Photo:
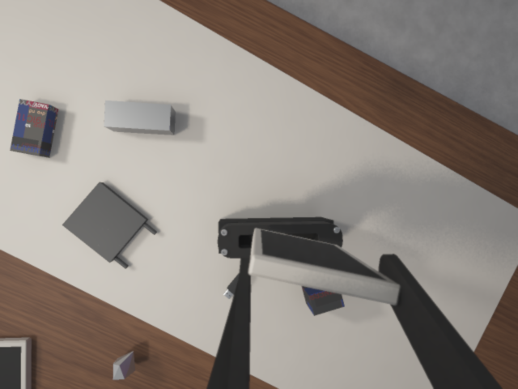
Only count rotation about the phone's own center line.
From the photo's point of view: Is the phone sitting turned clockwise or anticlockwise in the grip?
clockwise

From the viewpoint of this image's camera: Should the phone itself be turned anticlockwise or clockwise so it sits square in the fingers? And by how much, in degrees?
13° anticlockwise

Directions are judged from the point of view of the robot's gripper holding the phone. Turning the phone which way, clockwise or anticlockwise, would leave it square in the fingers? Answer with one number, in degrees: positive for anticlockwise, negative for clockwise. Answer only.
+13
